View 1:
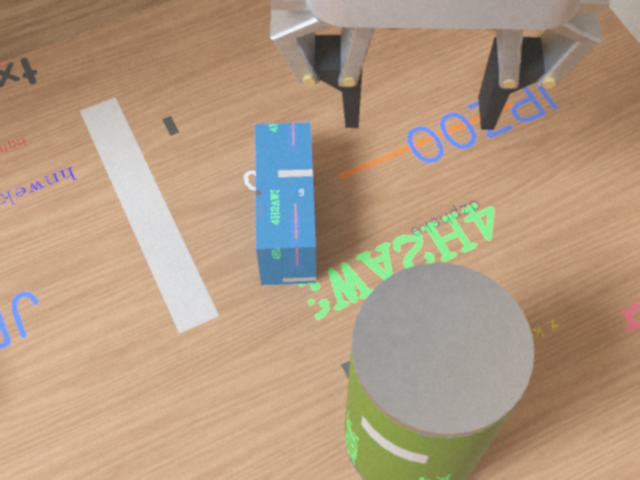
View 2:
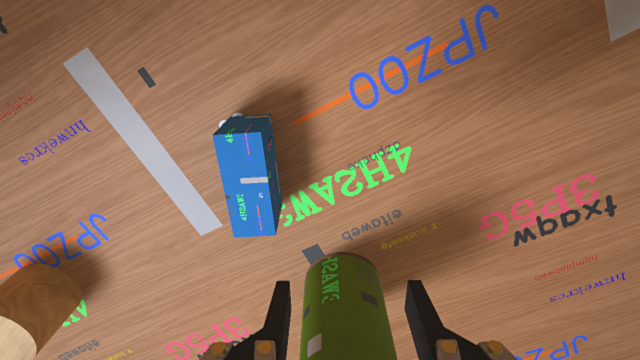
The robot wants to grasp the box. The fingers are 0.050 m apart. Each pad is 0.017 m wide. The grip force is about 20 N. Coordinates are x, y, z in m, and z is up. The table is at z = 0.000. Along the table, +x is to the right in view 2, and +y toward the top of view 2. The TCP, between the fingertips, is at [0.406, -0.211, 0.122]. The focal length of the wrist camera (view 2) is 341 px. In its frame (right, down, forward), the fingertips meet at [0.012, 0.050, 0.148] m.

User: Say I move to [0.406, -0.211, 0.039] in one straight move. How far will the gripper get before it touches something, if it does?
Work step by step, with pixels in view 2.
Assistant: Path of the gripper's tip: [348, 295] to [339, 202]
Height above the table: 0.122 m to 0.039 m
Nothing is in the way.
Answer: All the way

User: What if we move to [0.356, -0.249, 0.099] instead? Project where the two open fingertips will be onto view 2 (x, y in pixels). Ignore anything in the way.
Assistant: [204, 317] and [296, 316]

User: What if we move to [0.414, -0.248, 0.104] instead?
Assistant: [311, 323] and [405, 322]

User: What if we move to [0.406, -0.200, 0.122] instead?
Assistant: [289, 276] and [408, 275]

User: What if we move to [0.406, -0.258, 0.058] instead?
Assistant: [301, 278] and [376, 277]

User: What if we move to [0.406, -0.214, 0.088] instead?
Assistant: [296, 252] and [391, 251]

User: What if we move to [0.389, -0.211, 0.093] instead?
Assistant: [261, 252] and [358, 251]

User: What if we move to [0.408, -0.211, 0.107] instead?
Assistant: [297, 271] and [402, 270]

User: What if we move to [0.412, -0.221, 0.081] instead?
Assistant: [307, 254] and [397, 254]
